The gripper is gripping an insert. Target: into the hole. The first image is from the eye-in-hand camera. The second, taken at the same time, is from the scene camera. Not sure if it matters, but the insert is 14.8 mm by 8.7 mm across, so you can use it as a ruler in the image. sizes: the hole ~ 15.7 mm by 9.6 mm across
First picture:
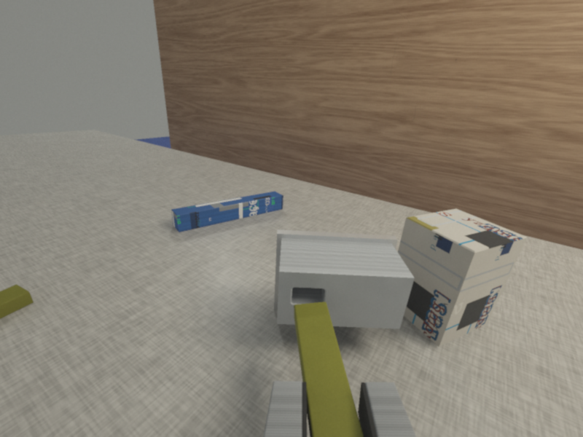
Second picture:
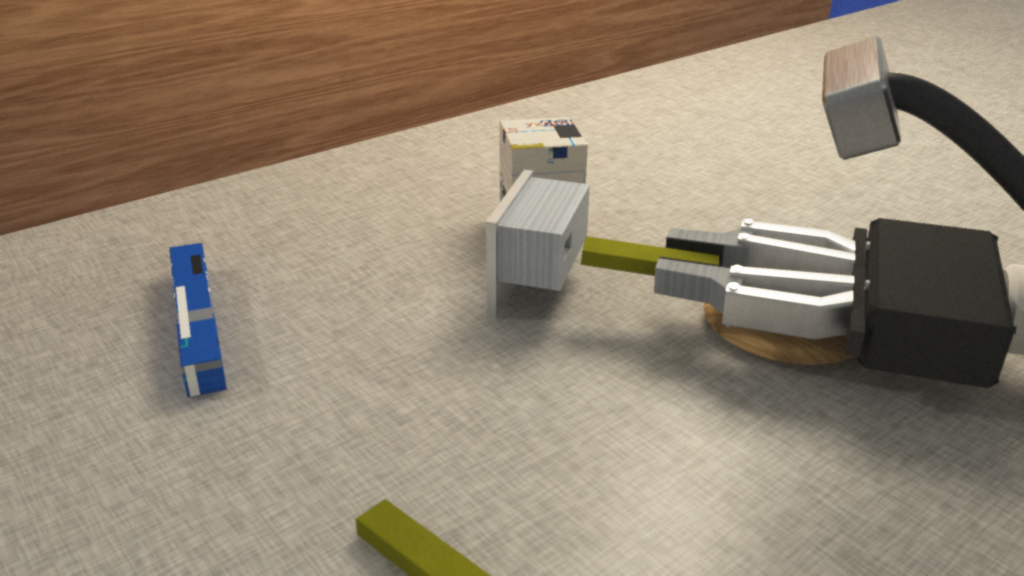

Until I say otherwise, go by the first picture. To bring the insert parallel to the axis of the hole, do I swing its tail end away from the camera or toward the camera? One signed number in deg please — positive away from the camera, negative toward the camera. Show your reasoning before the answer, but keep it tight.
If it were straight, the insert would be seen about 42° from end-on
It's seen about 47° from end-on
Its tail end leans 47 - 42 = 5° away from the camera, so its tip points toward the camera
So: -5
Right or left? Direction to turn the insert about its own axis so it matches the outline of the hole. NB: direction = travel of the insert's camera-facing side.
right
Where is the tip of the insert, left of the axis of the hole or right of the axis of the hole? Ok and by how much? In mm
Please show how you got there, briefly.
Tip at (310, 310), hole at (308, 296)
Gap along the axis ≈ 7.7 mm
Pushed straight in, it lands at (309, 298)
Its miss has a component of 0.9 px right
Scale that way ≈ 2.09 px/mm
Offset = 0.9 / 2.09 = 0.4 mm
So: right, 0.4 mm
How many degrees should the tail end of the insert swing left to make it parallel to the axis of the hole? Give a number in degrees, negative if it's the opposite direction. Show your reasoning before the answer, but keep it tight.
Tip at (310, 310)
50 mm back along its center line: (335, 433)
If it were straight, that would be at (319, 428)
The difference has a component of 15.1 px right
At about 3.36 px/mm, that's 15.1 / 3.36 = 4.5 mm
Its tail end leans asin(4.5 / 50) = 5° that way, so its tip points left
So: +5
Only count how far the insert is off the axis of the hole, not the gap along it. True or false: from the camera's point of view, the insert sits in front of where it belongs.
False
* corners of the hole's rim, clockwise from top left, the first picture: (292, 287), (325, 289), (323, 305), (291, 303)
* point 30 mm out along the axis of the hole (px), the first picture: (312, 348)
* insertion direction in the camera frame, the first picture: [-0.01, -0.42, 0.91]
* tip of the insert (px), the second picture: (583, 250)
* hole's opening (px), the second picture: (568, 246)
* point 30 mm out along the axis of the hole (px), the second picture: (627, 254)
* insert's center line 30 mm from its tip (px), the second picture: (642, 259)
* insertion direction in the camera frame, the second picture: [-0.96, -0.15, 0.24]
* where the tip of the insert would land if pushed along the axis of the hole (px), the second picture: (568, 248)
